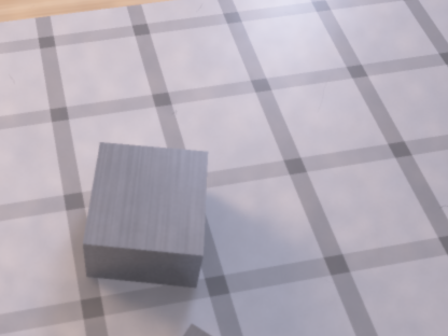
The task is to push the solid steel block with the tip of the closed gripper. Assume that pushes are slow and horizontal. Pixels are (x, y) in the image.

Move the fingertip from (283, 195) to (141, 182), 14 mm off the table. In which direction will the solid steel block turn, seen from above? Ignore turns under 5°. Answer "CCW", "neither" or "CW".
CCW
